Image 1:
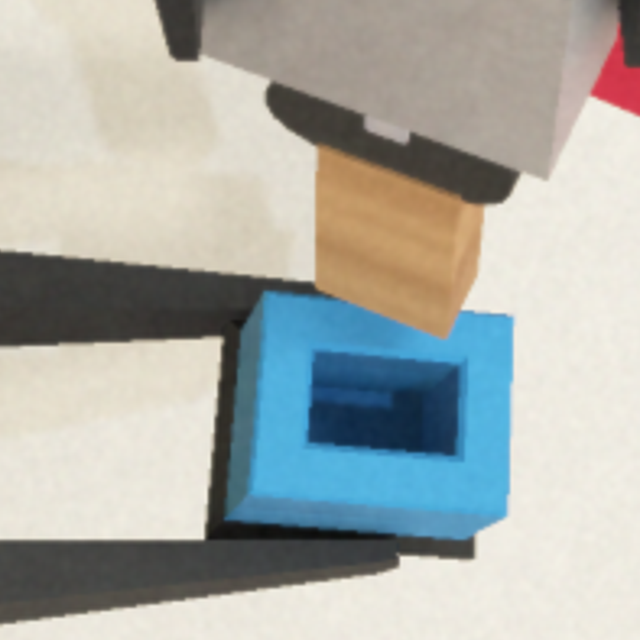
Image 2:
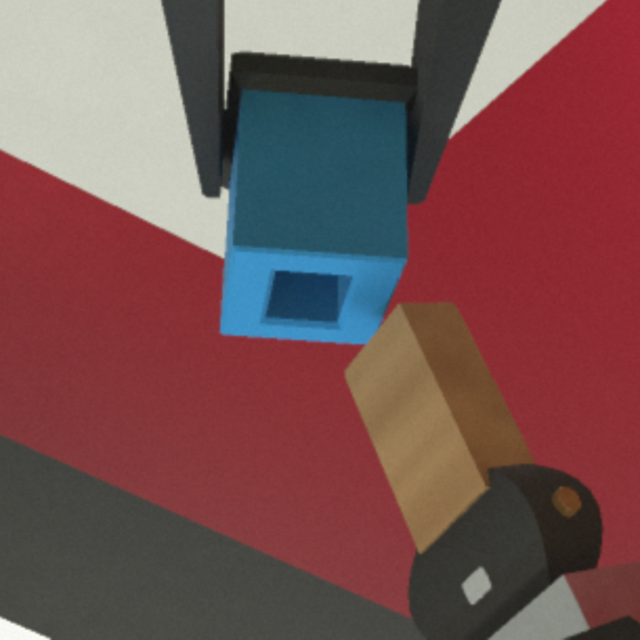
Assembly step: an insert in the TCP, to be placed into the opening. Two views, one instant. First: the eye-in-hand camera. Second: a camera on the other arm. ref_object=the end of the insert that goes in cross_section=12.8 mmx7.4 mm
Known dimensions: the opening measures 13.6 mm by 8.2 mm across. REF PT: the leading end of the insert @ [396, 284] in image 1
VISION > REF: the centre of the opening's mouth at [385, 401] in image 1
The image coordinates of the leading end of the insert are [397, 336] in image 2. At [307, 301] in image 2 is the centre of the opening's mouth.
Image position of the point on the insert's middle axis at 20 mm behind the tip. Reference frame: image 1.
[404, 148]

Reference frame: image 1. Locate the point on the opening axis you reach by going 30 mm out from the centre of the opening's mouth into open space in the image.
[455, 335]

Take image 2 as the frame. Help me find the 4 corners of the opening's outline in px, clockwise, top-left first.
[275, 272], [353, 278], [337, 327], [265, 322]

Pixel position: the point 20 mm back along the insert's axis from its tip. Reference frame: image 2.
[476, 507]

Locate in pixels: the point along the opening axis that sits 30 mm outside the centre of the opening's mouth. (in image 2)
[299, 591]

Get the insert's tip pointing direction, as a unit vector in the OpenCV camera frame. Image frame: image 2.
[-0.33, -0.71, 0.62]

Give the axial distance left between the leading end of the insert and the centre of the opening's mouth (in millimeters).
3 mm

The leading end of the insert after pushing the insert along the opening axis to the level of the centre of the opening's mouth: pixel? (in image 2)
[397, 307]

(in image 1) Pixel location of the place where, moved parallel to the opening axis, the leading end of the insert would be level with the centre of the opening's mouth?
[390, 292]

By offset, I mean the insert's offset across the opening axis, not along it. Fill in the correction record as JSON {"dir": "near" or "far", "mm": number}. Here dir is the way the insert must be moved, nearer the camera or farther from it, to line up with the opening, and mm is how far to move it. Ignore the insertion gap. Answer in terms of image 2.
{"dir": "near", "mm": 1}

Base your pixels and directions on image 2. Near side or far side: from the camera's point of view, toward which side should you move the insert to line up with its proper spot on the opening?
Near side

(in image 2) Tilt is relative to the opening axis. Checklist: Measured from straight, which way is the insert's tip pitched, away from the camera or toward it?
The tip is pitched 7° away from the camera.

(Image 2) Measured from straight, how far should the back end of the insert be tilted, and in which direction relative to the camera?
7°, away from the camera

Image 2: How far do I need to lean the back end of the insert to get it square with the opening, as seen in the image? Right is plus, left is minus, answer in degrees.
-22°

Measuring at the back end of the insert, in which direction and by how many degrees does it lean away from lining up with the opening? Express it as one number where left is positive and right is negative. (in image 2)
-22°

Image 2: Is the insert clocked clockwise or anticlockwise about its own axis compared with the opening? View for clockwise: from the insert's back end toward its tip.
clockwise

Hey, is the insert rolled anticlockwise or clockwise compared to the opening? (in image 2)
clockwise

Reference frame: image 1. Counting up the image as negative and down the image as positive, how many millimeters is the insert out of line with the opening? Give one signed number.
-10 mm
